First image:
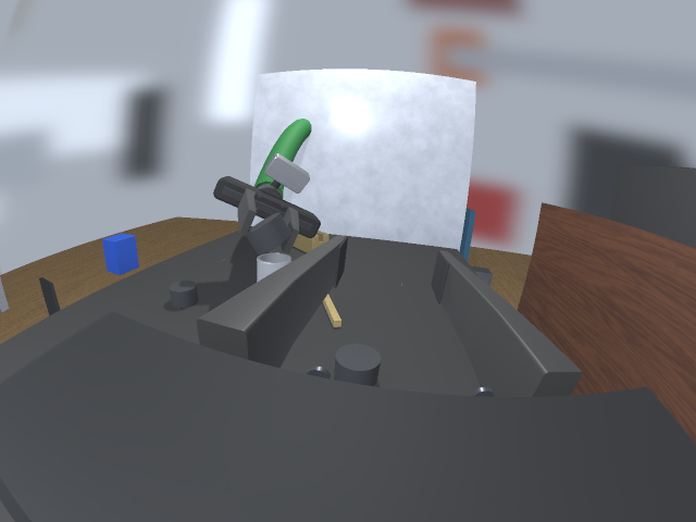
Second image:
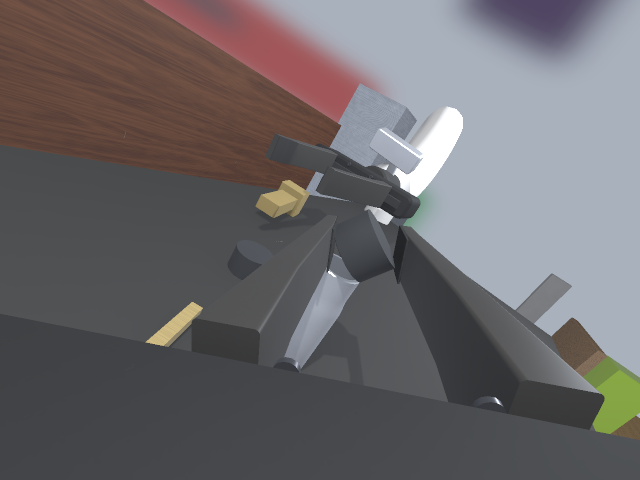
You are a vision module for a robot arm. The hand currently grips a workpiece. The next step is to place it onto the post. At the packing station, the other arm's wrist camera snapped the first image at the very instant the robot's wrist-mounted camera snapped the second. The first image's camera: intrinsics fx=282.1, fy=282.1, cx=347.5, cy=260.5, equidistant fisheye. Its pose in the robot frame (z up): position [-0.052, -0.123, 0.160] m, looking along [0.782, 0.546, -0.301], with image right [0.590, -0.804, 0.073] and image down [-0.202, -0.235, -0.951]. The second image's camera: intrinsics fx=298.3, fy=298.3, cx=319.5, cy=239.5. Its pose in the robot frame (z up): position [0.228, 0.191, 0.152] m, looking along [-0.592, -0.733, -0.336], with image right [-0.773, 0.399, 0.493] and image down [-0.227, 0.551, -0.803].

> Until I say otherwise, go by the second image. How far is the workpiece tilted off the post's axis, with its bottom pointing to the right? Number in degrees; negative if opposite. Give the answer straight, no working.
-31

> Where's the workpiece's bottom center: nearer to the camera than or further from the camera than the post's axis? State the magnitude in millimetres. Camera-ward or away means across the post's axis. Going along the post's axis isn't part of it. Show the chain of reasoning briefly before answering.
The second image: bottom at (348, 253), post at (339, 266)
The first image: bottom at (274, 243), post at (274, 257)
Let g be the gap along the axis, d the offset away from the second image's camera, and s the offset to the right in the second image
s ≈ 0.2 mm
In the second image it looks 9.3 mm out along the axis: 0.93 g + 0.37 d = 9.3
In the first image it looks 13.1 mm out along the axis: 0.95 g - 0.3 d + 0.03 s = 13.1
Solving: g = 12.1 mm, d = -5.3 mm
Answer: nearer, 5.3 mm

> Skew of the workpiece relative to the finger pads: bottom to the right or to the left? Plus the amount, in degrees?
left, 55 degrees

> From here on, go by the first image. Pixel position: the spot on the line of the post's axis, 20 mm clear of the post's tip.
(274, 236)

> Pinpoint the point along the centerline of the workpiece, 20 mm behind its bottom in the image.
(263, 224)

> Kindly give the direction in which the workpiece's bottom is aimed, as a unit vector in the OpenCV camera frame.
[0.44, 0.81, 0.38]

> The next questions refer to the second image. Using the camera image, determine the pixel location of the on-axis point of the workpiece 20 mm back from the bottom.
(379, 239)

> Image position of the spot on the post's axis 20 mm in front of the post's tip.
(356, 240)

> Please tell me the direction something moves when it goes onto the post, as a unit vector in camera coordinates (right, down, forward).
[-0.49, 0.80, 0.34]

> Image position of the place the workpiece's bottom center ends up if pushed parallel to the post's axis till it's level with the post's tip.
(337, 269)

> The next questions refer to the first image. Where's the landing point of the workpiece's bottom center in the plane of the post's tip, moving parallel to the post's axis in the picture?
(274, 255)

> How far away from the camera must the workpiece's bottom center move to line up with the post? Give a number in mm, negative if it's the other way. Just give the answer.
-5.3

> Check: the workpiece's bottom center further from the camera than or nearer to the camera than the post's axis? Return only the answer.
further
